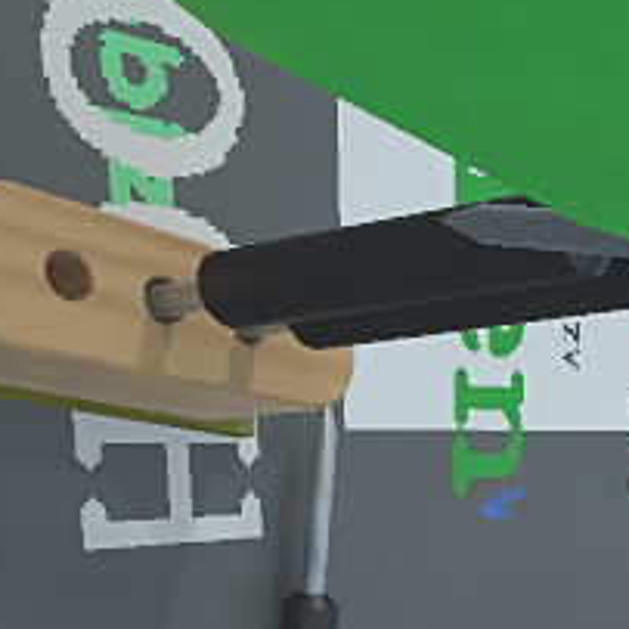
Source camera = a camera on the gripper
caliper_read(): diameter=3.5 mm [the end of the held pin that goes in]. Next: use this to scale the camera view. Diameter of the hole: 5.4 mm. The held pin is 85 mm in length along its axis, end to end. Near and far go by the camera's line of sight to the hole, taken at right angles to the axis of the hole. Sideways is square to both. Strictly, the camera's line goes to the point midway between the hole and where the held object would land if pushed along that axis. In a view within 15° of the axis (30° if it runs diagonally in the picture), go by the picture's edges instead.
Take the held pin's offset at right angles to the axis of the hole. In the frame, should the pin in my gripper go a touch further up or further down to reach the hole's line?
up
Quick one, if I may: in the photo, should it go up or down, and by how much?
Up, 1 mm
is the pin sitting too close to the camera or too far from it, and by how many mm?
too far from the camera, 3 mm
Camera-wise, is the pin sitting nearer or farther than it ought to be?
farther
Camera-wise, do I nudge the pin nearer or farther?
nearer
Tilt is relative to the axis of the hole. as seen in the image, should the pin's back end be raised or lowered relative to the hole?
it should be raised.
